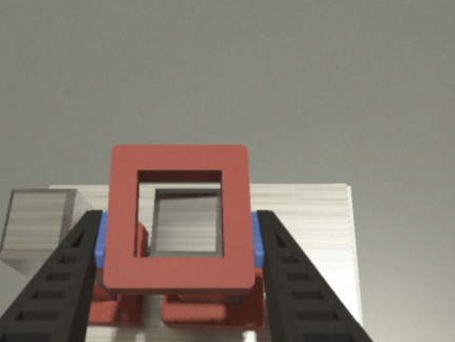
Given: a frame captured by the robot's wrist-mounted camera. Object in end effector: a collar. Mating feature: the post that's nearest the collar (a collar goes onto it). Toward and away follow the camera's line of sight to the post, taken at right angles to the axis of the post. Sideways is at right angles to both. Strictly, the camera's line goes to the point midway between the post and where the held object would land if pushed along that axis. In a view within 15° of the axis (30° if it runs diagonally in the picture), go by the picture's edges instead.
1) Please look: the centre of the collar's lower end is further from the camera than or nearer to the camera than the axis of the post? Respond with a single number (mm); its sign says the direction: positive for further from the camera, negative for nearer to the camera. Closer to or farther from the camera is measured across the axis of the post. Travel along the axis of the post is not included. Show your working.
Bottom at [179, 223], post at [187, 221]
Gap along the axis ≈ 9.5 mm
Pushed straight on, it lands at [186, 234]
Its miss has a component of 11.3 px nearer to the camera
Scale that way ≈ 3.82 px/mm
Offset = 11.3 / 3.82 = 3.0 mm
Answer: -3.0
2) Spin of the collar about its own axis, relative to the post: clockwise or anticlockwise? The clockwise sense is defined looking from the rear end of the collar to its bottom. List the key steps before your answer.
Across its bottom, its midline runs from [111, 223] to [247, 223]
Matched to the post, that would run from [112, 219] to [247, 226]
So it's rolled about 3° anticlockwise
Answer: Anticlockwise
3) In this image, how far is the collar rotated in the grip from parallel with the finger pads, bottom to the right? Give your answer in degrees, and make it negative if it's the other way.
0
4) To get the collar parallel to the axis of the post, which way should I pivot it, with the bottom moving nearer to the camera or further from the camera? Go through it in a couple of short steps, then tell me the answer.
Bottom at [179, 223]
10 mm back along its center line: [179, 211]
If it were straight, that would be at [172, 209]
The difference has a component of 4.9 px nearer to the camera
At about 4.22 px/mm, that's 4.9 / 4.22 = 1.2 mm
Its rear end leans asin(1.2 / 10) = 7° that way, so its bottom points further from the camera
Answer: Nearer
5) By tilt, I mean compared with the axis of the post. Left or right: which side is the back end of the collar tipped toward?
Right
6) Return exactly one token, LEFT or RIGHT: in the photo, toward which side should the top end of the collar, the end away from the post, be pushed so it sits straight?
LEFT
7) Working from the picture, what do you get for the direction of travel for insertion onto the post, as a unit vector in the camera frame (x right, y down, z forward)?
[0.16, 0.53, 0.83]
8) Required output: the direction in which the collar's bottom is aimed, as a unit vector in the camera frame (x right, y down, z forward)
[0.00, 0.50, 0.87]
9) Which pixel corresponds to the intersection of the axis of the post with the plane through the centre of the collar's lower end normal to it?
[180, 209]
